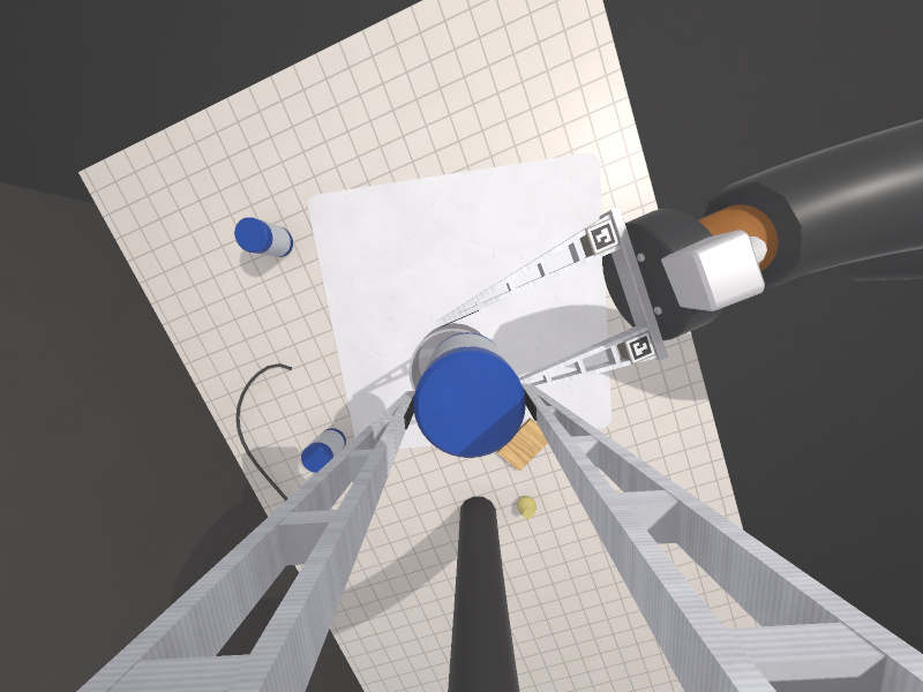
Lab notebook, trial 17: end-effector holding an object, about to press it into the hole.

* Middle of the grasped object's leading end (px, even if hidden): (467, 369)
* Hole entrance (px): (453, 372)
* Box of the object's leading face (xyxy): [433, 335, 501, 402]
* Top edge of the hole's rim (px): (453, 331)
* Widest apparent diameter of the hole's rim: 84 px
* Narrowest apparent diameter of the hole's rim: 81 px
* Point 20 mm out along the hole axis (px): (452, 382)
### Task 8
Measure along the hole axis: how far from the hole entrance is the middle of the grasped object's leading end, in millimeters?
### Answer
Unclear from nearly end-on: roughly 4 to 23 mm. A look from the side would settle it.
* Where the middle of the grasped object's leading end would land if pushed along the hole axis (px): (466, 366)
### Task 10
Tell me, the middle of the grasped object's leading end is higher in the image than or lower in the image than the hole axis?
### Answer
Higher
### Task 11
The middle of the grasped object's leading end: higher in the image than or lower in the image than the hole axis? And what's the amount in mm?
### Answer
Higher, 3.8 mm
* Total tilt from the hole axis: 0 degrees
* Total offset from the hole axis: 8.5 mm
